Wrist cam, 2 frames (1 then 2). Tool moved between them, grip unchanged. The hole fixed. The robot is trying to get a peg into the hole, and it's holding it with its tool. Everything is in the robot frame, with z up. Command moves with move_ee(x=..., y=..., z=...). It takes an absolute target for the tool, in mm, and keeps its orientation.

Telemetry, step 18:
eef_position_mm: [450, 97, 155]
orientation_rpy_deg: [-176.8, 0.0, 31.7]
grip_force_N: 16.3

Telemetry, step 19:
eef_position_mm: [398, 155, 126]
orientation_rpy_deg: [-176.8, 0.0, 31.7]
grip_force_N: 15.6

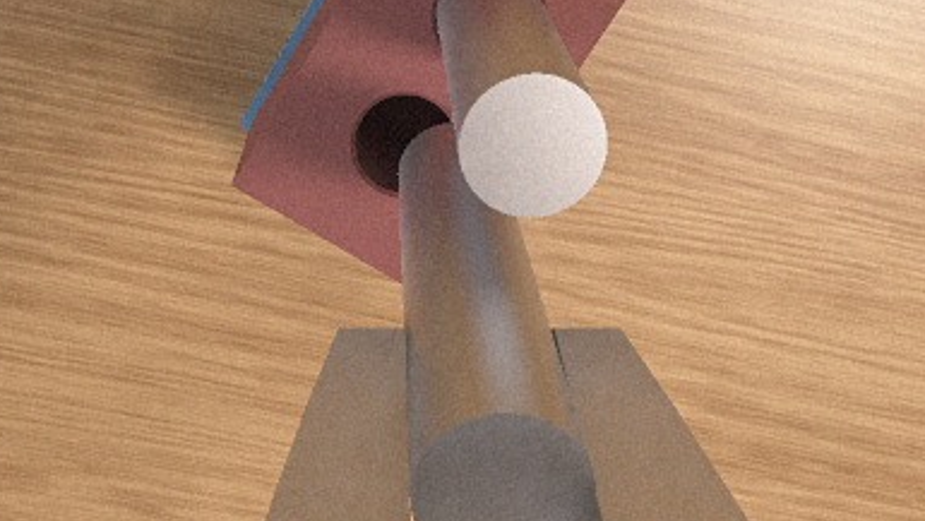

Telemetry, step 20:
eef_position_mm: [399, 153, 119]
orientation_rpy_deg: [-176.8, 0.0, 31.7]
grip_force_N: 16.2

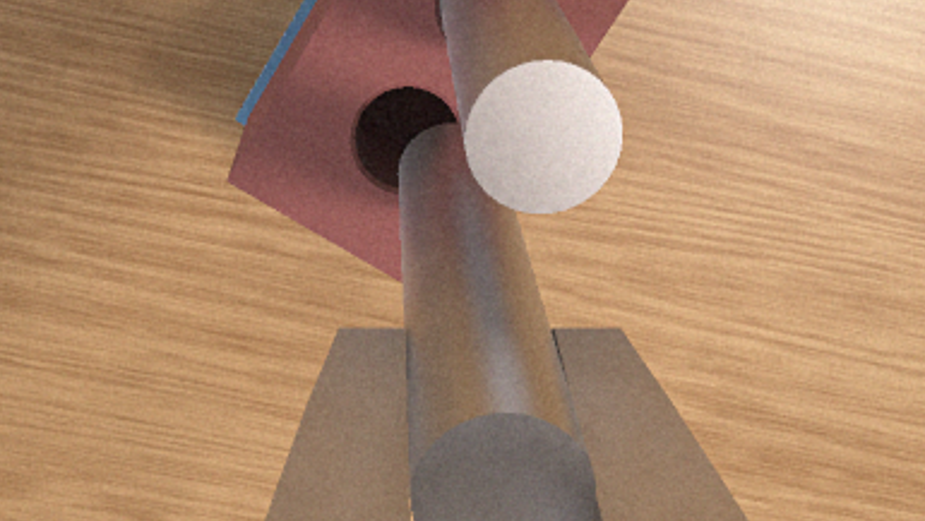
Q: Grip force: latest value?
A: 16.2 N
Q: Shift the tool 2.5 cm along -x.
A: move_ee(x=374, y=153, z=119)
